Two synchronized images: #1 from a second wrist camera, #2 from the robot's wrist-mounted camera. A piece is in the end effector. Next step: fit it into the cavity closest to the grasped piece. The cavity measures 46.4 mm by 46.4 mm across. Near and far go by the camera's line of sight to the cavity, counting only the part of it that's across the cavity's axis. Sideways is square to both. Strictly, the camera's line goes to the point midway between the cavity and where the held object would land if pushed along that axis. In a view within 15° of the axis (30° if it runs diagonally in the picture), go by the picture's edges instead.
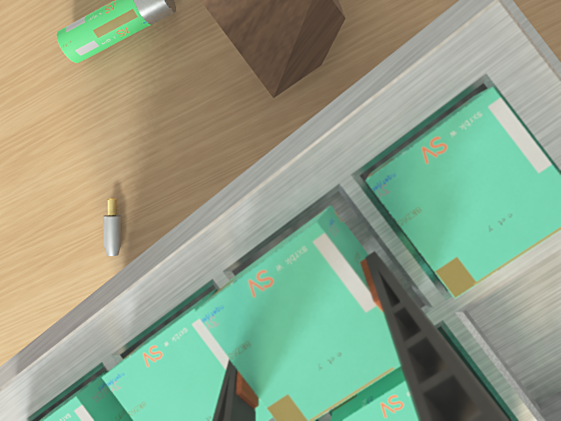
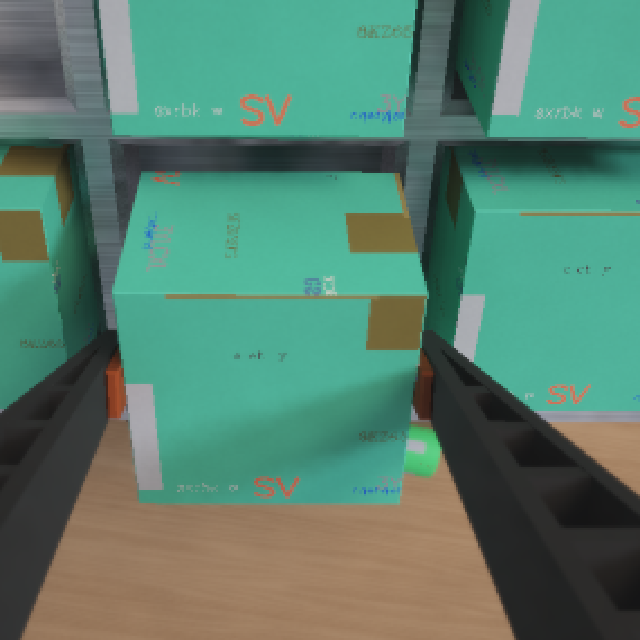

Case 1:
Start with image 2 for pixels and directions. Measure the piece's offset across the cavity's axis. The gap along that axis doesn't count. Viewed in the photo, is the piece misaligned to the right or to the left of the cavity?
Right
